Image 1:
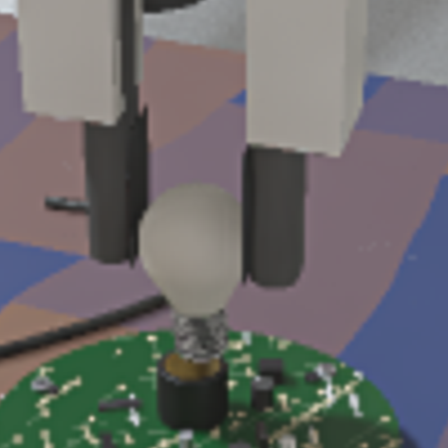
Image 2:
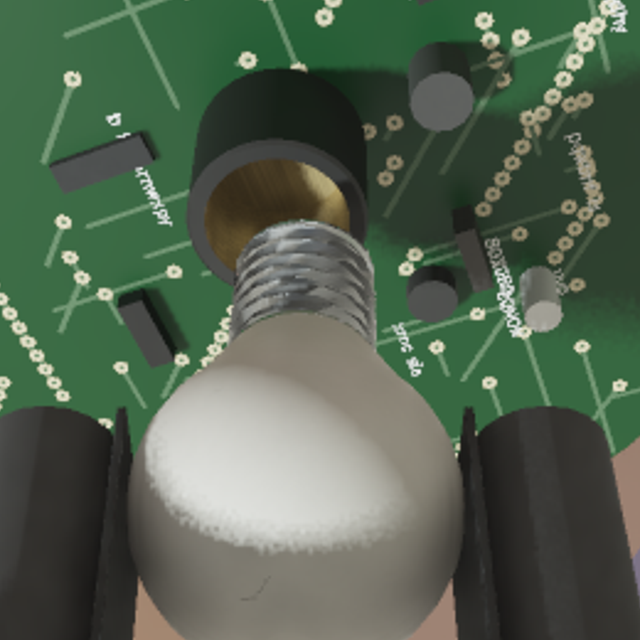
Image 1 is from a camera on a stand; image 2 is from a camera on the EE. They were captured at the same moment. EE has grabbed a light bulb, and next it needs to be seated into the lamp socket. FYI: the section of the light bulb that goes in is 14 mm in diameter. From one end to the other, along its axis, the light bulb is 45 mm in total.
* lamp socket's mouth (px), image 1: x=192, y=363
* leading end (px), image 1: x=201, y=347
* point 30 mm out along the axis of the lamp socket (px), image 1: x=191, y=258
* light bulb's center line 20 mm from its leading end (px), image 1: x=198, y=280
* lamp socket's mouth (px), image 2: x=277, y=224
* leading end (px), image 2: x=304, y=273
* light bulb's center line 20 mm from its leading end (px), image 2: x=299, y=418
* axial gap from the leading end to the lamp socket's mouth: 0.0062 m
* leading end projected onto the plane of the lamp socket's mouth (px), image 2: x=305, y=238
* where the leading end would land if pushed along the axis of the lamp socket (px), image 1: x=201, y=368
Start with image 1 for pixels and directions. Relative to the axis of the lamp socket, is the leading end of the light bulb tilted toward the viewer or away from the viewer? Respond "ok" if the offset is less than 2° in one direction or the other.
away
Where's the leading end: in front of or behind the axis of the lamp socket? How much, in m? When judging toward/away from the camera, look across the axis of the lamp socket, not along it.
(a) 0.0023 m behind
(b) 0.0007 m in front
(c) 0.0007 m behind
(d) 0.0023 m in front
d
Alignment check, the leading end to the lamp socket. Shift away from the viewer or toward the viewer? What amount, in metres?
0.0023 m away
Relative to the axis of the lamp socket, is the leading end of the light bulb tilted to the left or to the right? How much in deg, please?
2° right
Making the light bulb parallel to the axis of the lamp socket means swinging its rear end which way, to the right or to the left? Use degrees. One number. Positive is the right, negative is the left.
2
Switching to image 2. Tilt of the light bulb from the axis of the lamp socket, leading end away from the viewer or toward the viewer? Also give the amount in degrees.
5° toward
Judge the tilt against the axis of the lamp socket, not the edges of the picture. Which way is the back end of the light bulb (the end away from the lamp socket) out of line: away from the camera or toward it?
Away from the camera
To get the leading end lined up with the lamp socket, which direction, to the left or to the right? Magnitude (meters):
0.0029 m left
